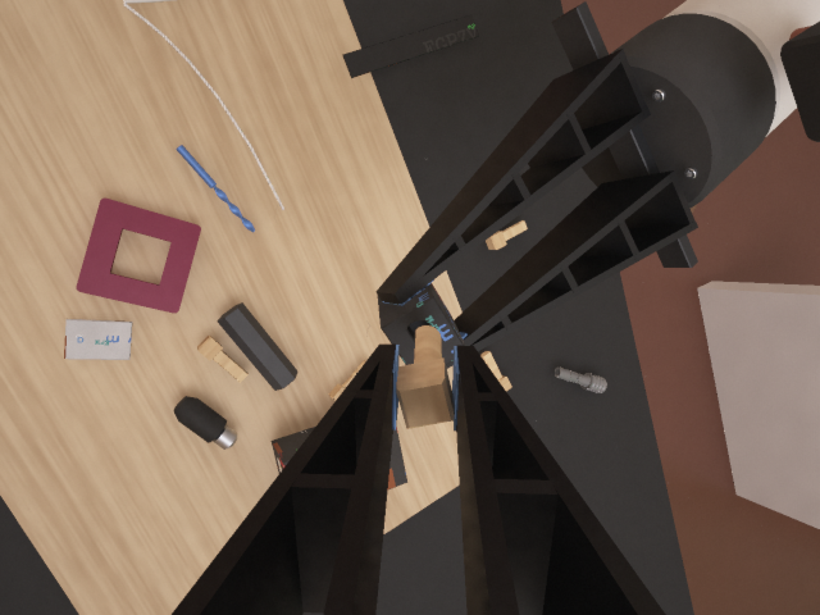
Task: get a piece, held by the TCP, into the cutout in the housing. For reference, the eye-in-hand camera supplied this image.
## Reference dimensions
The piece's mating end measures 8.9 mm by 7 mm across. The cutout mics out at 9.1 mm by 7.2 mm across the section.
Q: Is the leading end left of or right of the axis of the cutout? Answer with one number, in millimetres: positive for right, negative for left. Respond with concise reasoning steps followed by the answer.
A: Leading end at (426, 338), cutout at (420, 334)
Gap along the axis ≈ 9.7 mm
Pushed straight in, it lands at (423, 327)
Its miss has a component of 5.0 px right
Scale that way ≈ 3.08 px/mm
Offset = 5.0 / 3.08 = 1.6 mm
Answer: 1.6
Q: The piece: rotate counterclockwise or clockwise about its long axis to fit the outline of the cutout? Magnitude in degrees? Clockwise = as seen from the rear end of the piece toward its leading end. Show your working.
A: Across its leading end, its midline runs from (415, 340) to (437, 336)
Matched to the cutout, that would run from (416, 343) to (436, 333)
So it's rolled about 18° clockwise
Answer: Counterclockwise, 18°
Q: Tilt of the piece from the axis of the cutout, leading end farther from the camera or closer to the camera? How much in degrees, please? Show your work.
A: Leading end at (426, 338)
30 mm back along its center line: (425, 388)
If it were straight, that would be at (439, 381)
The difference has a component of 3.2 px farther from the camera
At about 3.49 px/mm, that's 3.2 / 3.49 = 0.9 mm
Its rear end leans asin(0.9 / 30) = 2° that way, so its leading end points closer to the camera
Answer: Closer, 2°
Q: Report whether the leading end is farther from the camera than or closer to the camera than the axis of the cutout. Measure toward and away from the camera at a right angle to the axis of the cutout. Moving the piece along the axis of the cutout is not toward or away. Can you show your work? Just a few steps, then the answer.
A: Leading end at (426, 338), cutout at (420, 334)
Gap along the axis ≈ 9.7 mm
Pushed straight in, it lands at (423, 327)
Its miss has a component of 5.4 px closer to the camera
Scale that way ≈ 2.87 px/mm
Offset = 5.4 / 2.87 = 1.9 mm
Answer: Closer
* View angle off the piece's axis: 25°
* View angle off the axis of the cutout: 22°
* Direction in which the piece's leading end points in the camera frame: [0.04, -0.38, 0.93]
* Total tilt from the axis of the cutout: 8°
